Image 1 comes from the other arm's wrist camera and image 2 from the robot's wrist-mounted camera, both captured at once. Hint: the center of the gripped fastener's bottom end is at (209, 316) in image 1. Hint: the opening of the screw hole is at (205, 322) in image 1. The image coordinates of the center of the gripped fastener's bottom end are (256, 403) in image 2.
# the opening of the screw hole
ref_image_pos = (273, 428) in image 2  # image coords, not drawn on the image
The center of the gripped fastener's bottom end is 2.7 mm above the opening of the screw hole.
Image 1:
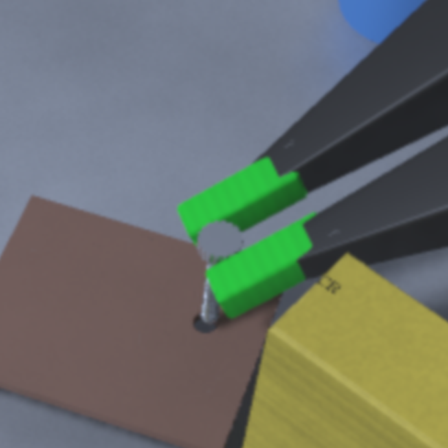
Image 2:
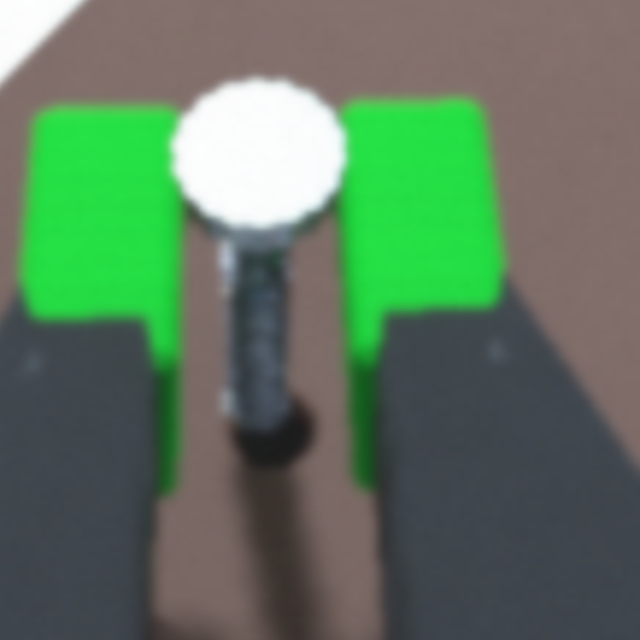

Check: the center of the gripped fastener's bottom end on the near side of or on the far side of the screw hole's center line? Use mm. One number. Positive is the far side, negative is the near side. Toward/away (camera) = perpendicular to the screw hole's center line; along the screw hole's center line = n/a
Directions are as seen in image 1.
-1
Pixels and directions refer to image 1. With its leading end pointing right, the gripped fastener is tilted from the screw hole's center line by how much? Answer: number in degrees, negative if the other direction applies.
0
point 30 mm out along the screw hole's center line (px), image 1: (221, 206)
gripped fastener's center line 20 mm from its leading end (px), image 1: (220, 240)
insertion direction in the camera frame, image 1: [0.00, 0.44, 0.90]
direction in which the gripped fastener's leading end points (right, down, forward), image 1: [0.00, 0.44, 0.90]
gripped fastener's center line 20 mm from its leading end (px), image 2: (259, 157)
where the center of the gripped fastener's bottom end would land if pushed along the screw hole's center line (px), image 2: (256, 434)
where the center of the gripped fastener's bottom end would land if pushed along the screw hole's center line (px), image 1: (208, 325)
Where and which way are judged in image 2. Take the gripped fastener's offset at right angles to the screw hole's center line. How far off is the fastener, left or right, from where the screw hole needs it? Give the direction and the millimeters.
1 mm left
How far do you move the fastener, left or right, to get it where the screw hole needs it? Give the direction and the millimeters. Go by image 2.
1 mm right
